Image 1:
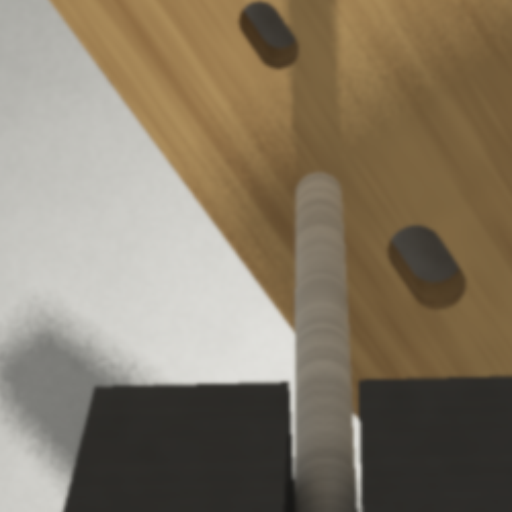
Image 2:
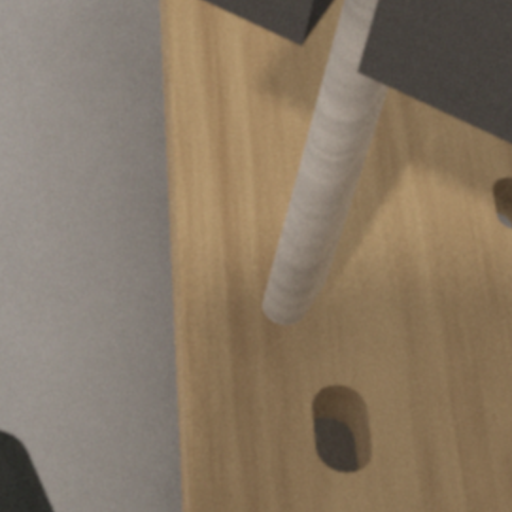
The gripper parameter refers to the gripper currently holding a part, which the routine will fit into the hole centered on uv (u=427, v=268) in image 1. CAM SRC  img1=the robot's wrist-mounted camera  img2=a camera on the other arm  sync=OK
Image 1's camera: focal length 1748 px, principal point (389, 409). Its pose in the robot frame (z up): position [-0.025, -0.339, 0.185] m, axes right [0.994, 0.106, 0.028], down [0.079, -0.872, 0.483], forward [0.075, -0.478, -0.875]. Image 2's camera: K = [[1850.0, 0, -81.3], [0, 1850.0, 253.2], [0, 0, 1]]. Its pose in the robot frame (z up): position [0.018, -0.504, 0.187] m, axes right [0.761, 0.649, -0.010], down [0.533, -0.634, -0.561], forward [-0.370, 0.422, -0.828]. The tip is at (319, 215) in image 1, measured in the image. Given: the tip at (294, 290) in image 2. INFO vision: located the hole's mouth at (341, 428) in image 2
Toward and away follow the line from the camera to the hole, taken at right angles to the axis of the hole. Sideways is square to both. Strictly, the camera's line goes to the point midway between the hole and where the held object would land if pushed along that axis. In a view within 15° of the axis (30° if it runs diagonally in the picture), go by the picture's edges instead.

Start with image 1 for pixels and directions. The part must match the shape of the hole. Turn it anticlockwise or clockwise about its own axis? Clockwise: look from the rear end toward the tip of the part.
Anticlockwise
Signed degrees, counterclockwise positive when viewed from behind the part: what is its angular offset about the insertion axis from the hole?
-31
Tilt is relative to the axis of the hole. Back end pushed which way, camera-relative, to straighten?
Toward the camera.
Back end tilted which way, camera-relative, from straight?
Away from the camera.
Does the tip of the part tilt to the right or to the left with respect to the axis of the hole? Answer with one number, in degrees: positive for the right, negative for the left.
-1
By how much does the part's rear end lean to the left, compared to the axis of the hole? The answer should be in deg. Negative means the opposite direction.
-1
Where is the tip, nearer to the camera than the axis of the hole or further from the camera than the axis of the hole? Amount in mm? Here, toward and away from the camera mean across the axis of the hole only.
Nearer, 8.6 mm
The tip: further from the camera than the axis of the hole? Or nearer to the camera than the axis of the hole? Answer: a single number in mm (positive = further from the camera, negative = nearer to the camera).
-8.6
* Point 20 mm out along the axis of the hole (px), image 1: (437, 359)
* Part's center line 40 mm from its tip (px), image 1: (325, 443)
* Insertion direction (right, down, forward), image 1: [-0.03, -0.48, 0.88]
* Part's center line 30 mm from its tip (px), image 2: (346, 117)
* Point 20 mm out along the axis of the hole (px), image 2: (381, 321)
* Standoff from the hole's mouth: 5.7 mm
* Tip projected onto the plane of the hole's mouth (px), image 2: (286, 320)
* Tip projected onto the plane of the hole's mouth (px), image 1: (320, 192)
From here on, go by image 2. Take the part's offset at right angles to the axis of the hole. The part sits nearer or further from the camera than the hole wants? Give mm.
Further, 10.3 mm.
